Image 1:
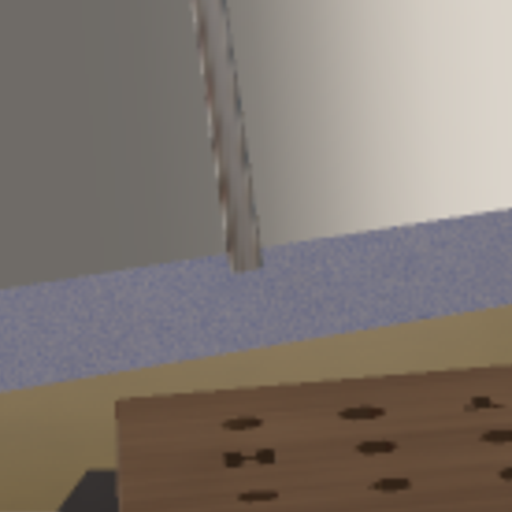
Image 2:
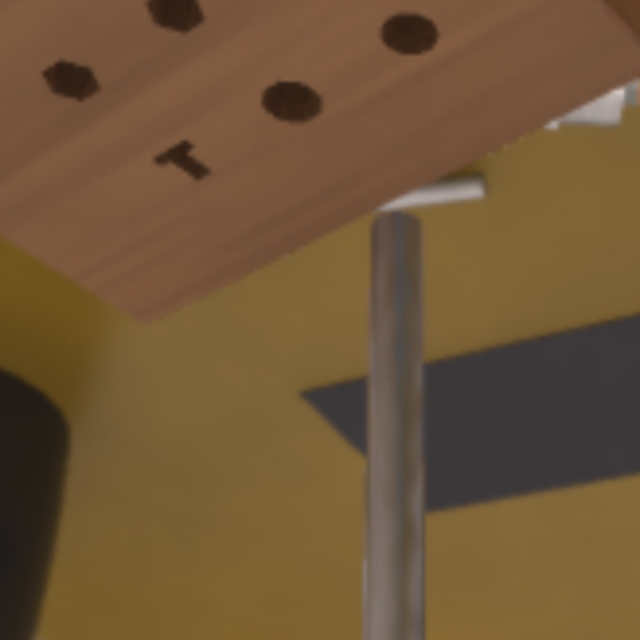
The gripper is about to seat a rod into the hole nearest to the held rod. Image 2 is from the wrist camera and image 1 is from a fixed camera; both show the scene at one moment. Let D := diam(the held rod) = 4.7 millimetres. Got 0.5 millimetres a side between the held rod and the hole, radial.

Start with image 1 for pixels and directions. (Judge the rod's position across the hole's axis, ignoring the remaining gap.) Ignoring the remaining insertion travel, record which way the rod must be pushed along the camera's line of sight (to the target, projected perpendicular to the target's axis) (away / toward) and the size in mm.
Toward, 3.6 mm
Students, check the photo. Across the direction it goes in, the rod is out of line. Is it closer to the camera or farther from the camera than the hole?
Farther
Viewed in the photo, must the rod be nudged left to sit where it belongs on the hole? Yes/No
Yes
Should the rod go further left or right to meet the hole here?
left
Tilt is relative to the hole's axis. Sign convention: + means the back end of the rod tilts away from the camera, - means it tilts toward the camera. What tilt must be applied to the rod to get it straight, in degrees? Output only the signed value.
-3
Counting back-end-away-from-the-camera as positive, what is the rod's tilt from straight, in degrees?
3 degrees
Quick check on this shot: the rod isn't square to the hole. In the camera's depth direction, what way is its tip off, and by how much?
Toward the camera, 3°
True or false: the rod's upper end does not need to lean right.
false
